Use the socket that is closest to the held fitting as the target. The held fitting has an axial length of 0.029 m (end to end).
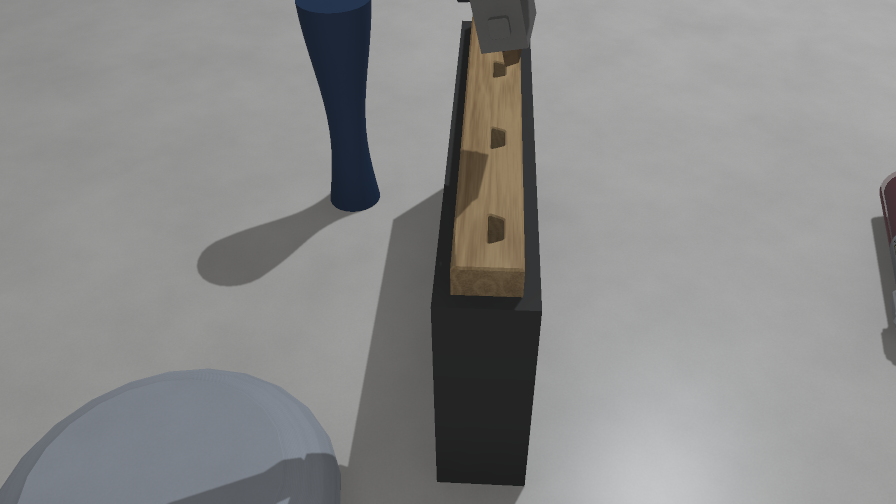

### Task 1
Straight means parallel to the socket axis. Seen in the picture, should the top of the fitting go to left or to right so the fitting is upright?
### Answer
right

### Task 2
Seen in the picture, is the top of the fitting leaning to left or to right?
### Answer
left

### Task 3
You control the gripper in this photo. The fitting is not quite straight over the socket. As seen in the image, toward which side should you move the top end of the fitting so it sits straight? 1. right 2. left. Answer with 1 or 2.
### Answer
1

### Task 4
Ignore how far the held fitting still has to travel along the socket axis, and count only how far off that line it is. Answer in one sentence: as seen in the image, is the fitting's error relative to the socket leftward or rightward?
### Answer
Its error is rightward.

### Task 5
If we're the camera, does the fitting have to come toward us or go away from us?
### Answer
toward us

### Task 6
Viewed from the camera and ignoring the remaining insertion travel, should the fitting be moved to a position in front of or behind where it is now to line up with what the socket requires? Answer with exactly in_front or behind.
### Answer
in_front

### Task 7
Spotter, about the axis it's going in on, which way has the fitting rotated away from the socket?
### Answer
Clockwise
